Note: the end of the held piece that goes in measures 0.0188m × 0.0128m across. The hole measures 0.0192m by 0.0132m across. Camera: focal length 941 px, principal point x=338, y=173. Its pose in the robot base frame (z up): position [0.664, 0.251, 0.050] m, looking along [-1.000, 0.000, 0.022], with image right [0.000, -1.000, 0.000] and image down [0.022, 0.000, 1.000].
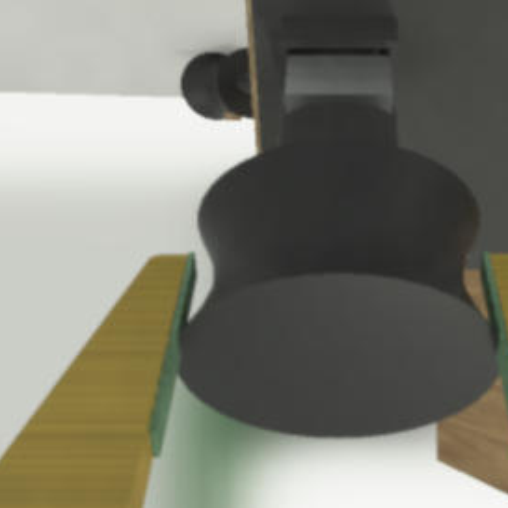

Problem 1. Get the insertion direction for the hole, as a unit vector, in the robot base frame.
[-0.78, 0.00, -0.62]

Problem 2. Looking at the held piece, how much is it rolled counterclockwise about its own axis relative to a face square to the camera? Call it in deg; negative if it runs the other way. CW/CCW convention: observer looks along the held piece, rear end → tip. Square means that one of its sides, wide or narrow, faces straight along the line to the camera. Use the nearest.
0

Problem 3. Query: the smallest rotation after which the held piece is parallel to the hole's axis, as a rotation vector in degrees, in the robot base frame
[0, 0, 0]
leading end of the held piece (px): x=338, y=83
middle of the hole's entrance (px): x=338, y=78
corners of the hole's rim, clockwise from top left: x=286, y=48, x=390, y=48, x=387, y=106, x=289, y=106
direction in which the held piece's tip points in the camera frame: [0.00, -0.64, 0.77]
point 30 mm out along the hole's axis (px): x=338, y=179
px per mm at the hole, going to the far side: 4.4
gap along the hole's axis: 1.6 mm
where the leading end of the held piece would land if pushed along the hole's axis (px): x=338, y=78
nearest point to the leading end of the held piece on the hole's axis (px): x=338, y=83
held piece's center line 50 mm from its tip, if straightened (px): x=338, y=273
